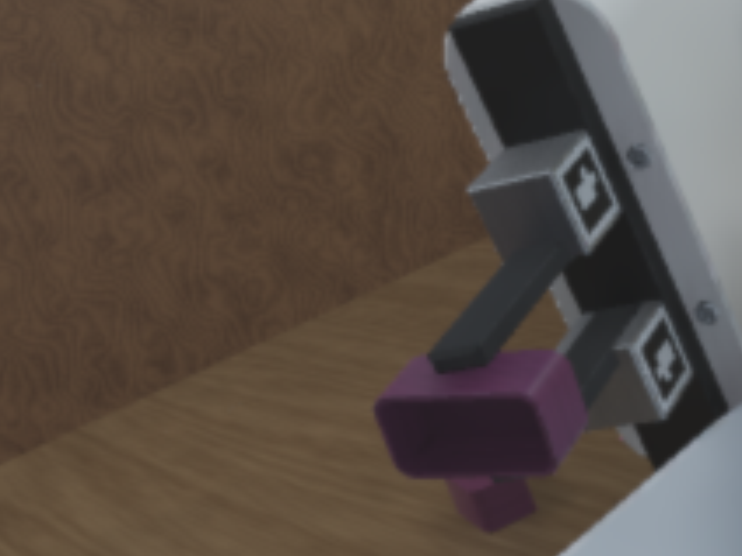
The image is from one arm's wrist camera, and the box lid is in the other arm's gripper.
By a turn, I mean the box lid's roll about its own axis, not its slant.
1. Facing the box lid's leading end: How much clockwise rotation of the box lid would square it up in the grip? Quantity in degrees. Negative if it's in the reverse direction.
-8
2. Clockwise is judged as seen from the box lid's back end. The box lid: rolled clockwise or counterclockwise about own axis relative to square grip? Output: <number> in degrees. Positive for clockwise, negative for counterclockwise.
-8
